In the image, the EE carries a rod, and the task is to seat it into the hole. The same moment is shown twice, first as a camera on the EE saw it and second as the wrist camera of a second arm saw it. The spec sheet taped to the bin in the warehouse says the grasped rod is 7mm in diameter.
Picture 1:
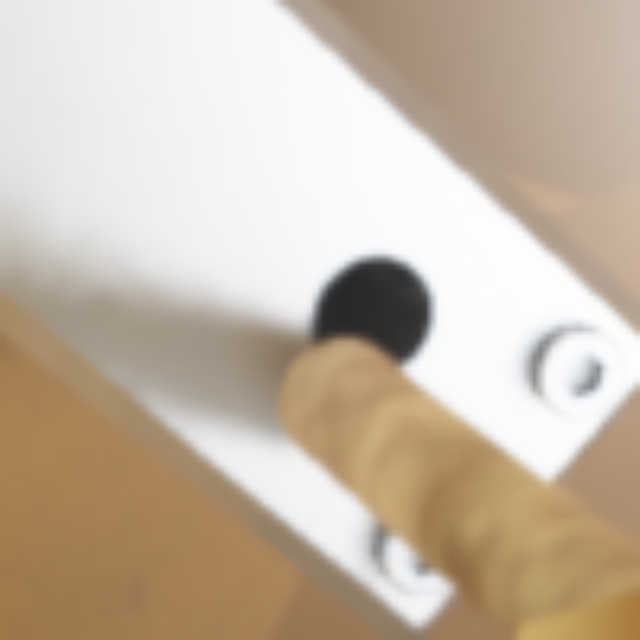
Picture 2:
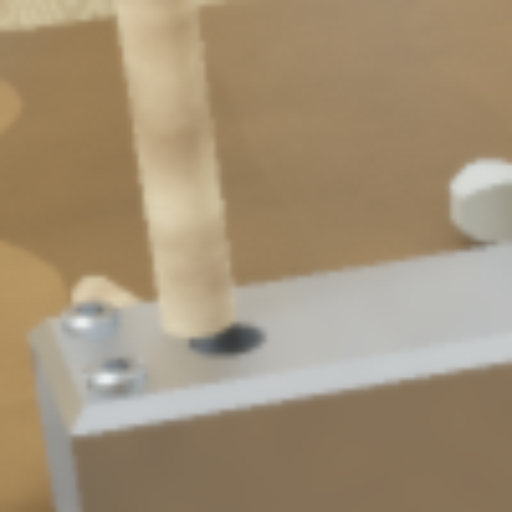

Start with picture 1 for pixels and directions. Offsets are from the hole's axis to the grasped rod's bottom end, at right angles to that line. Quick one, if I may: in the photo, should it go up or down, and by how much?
Up, 4.4 mm
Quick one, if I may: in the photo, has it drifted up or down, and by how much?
Down, 4.4 mm
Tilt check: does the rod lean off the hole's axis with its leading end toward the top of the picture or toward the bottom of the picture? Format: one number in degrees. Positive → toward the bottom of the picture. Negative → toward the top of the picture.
0
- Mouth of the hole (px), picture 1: (374, 317)
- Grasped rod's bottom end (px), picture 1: (339, 400)
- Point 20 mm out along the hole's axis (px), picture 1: (502, 430)
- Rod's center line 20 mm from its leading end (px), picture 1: (481, 518)
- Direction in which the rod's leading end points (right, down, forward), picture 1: [-0.45, -0.25, 0.85]
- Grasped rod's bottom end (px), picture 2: (199, 320)
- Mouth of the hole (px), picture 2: (226, 339)
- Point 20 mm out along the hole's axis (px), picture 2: (204, 132)
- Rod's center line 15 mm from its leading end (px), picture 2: (178, 170)
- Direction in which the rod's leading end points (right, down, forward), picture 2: [0.06, 0.80, 0.60]
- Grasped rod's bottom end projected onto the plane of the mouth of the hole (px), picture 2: (199, 323)
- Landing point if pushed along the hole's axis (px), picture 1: (337, 398)
